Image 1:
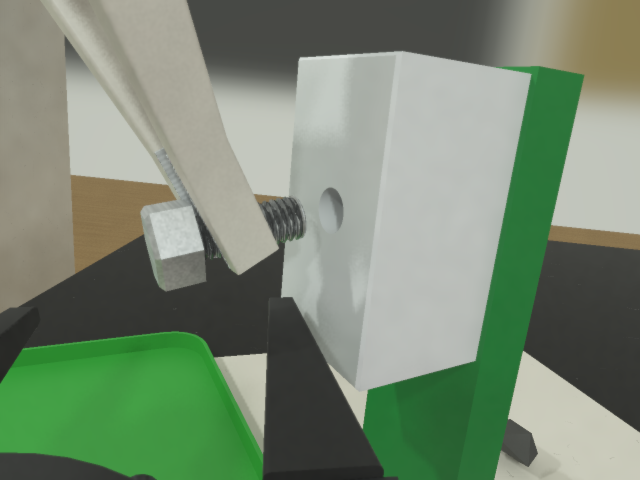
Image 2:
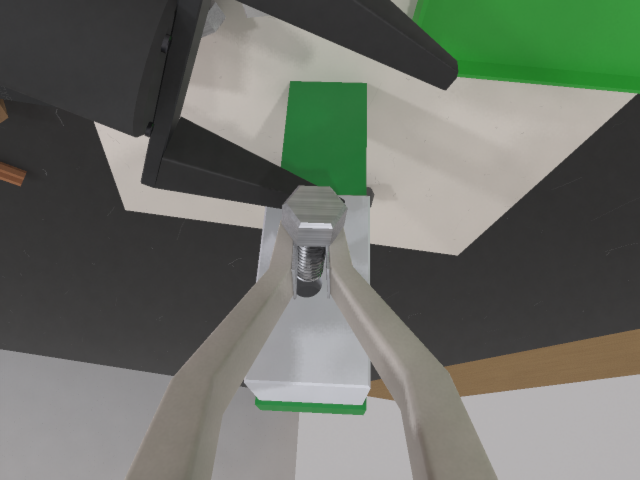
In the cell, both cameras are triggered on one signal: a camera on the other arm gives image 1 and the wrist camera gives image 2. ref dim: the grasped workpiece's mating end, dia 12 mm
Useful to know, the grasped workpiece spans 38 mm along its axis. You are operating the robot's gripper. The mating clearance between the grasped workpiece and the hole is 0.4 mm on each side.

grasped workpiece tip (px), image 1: (298, 216)
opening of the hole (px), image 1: (330, 210)
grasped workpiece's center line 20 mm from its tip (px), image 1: (224, 232)
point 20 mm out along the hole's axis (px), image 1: (263, 213)
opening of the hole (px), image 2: (306, 282)
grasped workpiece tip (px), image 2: (308, 270)
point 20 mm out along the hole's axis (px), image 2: (304, 262)
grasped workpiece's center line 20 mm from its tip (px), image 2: (311, 238)
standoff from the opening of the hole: 9.5 mm
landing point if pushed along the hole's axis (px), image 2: (308, 279)
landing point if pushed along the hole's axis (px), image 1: (328, 215)
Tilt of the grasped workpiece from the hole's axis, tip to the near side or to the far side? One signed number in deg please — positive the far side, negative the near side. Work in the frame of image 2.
-10
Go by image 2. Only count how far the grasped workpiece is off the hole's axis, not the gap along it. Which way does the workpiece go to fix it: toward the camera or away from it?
Toward the camera, 1.4 mm.
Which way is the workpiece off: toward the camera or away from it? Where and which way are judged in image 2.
Away from the camera, 1.4 mm.
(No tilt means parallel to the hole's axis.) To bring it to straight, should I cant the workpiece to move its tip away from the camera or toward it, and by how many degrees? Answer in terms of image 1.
Tip away from the camera, 8°
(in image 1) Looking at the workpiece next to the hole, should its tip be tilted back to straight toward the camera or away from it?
Its tip should be tilted back away from the camera.
